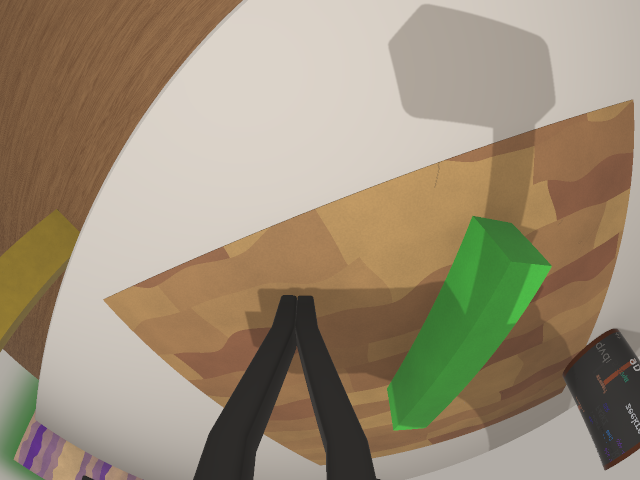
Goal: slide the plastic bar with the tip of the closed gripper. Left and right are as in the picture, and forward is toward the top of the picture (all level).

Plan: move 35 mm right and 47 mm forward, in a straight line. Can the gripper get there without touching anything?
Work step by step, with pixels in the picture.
Path of the gripper's tip: (298, 309) to (394, 212)
Height above the table: 6 mm to 6 mm
Nothing is in the way.
Answer: Yes
